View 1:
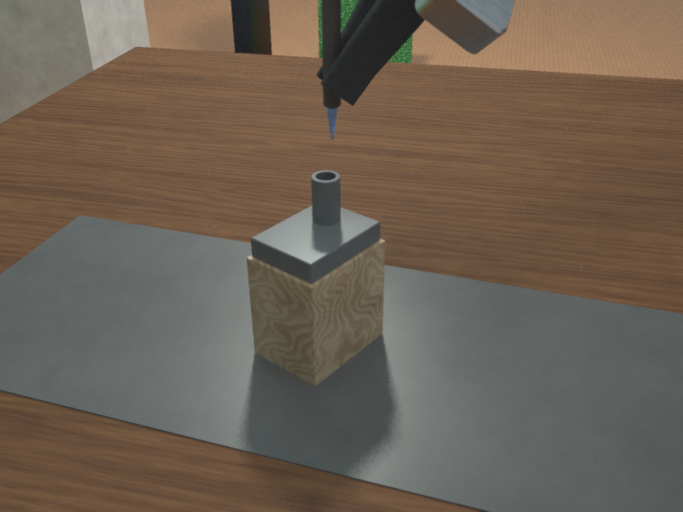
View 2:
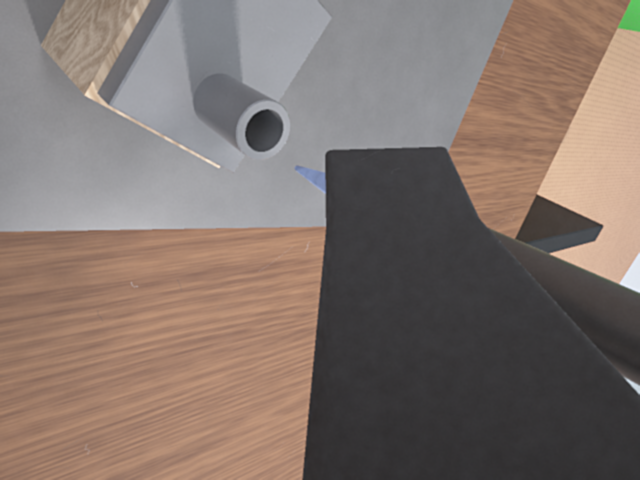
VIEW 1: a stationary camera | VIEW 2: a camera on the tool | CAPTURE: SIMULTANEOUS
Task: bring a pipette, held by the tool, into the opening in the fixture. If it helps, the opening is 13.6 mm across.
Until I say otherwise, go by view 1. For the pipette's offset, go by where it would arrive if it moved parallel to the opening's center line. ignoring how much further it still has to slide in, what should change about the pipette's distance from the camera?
make it closer
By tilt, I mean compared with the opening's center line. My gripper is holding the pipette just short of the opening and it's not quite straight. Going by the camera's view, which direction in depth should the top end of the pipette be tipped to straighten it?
Away from the camera
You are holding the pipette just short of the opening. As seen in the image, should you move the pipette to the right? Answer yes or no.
No
